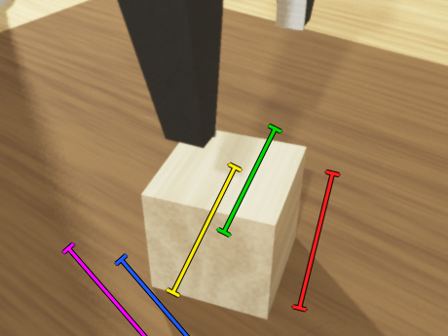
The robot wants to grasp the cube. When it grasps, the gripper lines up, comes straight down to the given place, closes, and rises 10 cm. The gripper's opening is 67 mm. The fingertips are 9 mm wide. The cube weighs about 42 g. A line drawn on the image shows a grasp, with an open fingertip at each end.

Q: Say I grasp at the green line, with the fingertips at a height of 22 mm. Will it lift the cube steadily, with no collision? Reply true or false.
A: false
